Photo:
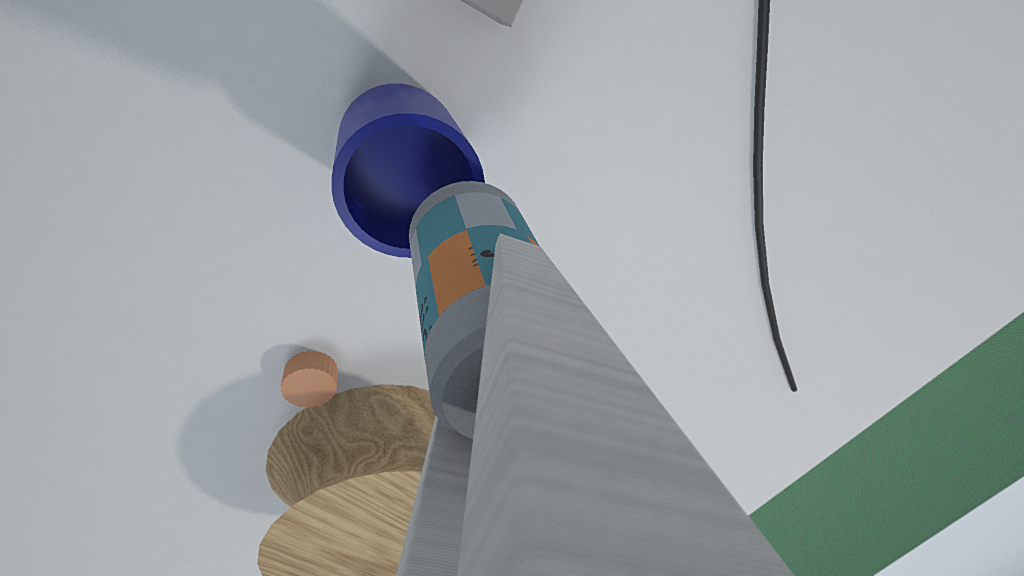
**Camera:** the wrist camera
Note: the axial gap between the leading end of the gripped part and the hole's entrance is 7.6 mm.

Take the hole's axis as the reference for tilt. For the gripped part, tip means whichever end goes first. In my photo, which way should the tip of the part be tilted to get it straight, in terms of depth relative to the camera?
Away from the camera
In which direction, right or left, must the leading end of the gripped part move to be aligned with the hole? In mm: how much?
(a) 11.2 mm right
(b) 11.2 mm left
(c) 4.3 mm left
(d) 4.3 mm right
b
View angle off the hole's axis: 21°
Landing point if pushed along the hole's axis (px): (462, 221)
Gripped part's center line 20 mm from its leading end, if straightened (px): (480, 265)
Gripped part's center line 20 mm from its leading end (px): (478, 268)
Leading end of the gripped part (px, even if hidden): (466, 232)
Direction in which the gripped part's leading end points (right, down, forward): [-0.24, -0.56, 0.79]
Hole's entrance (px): (411, 191)
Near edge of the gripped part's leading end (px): (452, 187)
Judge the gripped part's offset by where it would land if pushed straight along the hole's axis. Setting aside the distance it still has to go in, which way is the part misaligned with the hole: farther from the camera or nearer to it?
Farther
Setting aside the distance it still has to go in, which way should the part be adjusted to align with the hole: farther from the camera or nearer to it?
Nearer
